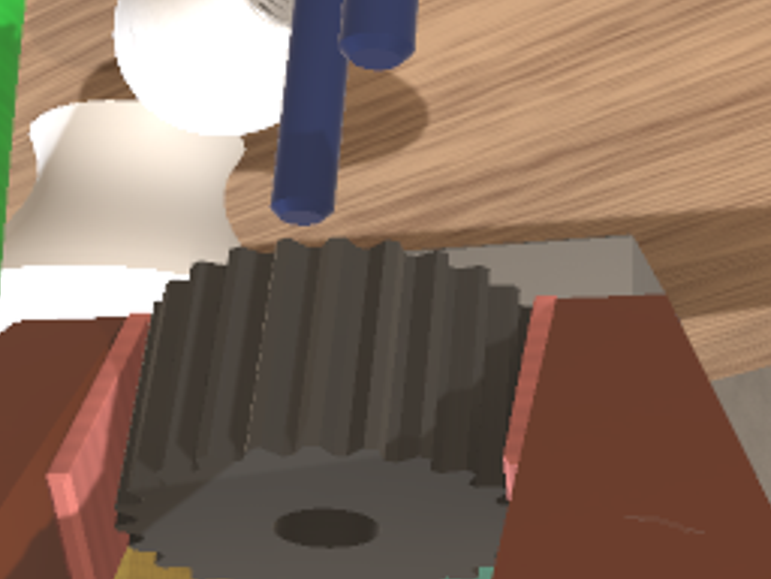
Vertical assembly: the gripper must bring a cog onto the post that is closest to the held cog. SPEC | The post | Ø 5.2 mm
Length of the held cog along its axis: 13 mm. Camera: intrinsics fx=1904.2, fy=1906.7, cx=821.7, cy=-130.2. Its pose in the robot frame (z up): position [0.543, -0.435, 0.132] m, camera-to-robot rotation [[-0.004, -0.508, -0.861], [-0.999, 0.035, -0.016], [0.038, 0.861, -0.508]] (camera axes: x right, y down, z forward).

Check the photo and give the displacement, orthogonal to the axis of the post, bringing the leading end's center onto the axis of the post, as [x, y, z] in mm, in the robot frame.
[-0.5, 0.0, 0.0]
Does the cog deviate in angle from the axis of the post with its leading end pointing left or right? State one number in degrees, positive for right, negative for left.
1.4
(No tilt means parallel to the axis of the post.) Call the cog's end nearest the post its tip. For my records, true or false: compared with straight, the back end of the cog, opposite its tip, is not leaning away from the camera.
True
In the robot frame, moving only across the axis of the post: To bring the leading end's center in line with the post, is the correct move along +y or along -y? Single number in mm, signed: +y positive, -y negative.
0.0
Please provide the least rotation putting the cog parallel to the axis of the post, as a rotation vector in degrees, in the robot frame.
[-1, -9, 0]
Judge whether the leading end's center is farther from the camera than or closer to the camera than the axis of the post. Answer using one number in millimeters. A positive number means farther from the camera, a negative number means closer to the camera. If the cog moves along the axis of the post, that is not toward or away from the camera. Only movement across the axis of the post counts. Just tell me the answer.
-0.5
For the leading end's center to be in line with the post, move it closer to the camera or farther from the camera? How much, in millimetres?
Farther, 0.5 mm
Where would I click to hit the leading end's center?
(350, 329)
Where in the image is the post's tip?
(375, 59)
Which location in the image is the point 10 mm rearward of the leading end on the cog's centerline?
(332, 480)
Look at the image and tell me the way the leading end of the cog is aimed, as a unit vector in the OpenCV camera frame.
[-0.05, -0.77, 0.64]
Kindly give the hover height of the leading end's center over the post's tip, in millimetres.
19.3 mm
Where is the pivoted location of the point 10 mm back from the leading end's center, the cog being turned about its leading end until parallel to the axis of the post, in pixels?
(336, 488)
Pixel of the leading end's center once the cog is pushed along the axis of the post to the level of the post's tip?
(374, 56)
